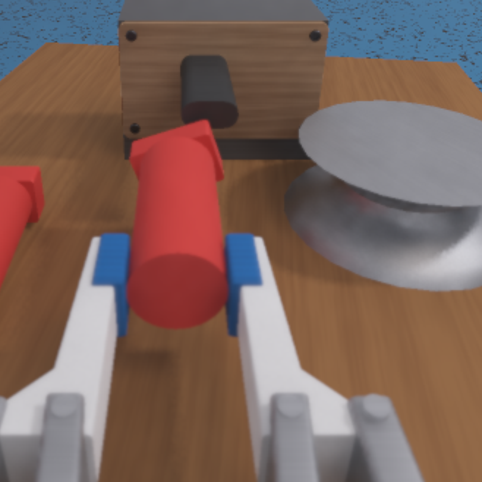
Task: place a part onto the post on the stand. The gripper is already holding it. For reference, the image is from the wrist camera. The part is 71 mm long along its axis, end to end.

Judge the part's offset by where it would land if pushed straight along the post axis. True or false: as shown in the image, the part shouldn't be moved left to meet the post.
True
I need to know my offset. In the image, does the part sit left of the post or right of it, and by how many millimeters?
Left of it, 12 mm
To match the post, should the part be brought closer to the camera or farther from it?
Closer
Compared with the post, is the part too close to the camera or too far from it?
Too far
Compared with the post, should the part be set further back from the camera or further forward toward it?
Further forward
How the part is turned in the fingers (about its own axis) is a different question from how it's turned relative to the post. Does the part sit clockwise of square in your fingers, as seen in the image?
No
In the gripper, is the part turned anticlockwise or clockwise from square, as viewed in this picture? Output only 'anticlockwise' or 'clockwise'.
anticlockwise
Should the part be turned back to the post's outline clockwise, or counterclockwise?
clockwise
